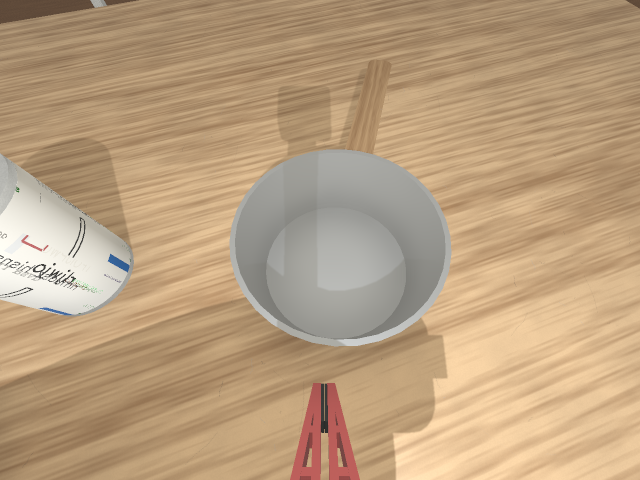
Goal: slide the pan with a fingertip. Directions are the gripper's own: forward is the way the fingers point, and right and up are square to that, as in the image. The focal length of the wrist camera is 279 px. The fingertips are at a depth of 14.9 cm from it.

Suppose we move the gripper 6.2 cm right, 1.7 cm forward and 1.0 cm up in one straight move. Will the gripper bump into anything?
No
